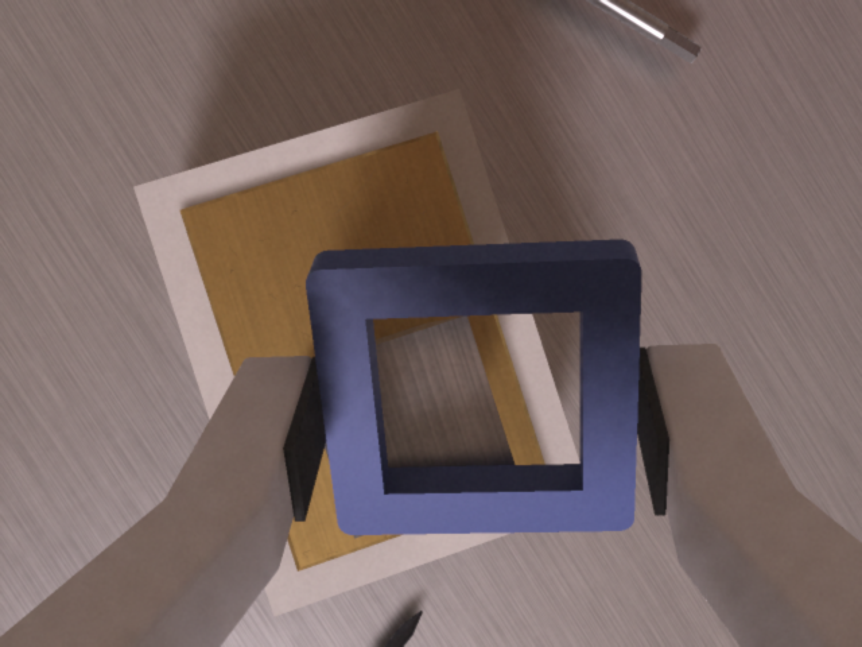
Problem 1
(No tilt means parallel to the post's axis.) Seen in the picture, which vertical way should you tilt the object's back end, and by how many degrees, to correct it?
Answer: Up, 29°
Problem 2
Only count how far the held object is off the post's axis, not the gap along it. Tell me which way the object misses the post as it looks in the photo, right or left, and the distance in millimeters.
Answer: Right, 7.7 millimeters
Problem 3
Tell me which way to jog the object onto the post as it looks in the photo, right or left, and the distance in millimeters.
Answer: Left, 7.7 millimeters
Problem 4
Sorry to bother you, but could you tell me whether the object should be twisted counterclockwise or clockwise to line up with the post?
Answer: Counterclockwise
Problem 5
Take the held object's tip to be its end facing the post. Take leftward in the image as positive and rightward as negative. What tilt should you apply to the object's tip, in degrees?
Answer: 9°
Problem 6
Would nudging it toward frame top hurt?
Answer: Yes
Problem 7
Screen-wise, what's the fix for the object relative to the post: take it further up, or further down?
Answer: Take it further down on the screen.
